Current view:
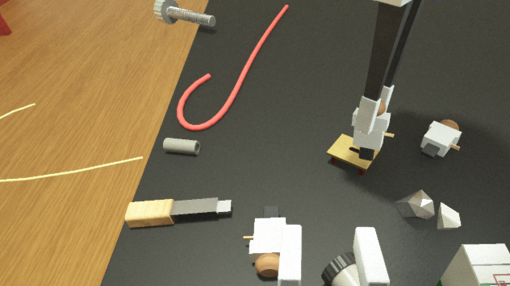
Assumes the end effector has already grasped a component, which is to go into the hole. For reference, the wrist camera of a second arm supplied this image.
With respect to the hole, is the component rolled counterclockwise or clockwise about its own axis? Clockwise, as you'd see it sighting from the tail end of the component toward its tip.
counterclockwise

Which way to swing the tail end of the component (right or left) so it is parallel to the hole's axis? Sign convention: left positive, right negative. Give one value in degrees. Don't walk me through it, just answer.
-2

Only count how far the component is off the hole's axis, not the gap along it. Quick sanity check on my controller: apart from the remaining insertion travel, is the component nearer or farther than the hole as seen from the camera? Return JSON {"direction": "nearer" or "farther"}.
{"direction": "nearer"}

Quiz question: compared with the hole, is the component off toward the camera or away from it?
Toward it

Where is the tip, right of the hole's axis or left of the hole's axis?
right

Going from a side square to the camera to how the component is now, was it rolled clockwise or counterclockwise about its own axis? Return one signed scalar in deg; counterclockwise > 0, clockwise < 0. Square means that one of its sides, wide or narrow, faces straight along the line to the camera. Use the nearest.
-9

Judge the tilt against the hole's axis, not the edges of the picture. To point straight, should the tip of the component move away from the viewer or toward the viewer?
away

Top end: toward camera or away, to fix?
toward

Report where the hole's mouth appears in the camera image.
(355, 150)

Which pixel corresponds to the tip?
(365, 158)

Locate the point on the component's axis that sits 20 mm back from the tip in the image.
(368, 137)

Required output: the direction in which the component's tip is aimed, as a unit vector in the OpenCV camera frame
[0.00, 0.85, 0.53]

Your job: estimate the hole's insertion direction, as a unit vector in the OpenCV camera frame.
[0.02, 0.72, 0.70]

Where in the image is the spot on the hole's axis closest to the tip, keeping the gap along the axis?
(356, 146)

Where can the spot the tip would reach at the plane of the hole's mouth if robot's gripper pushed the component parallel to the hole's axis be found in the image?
(365, 162)
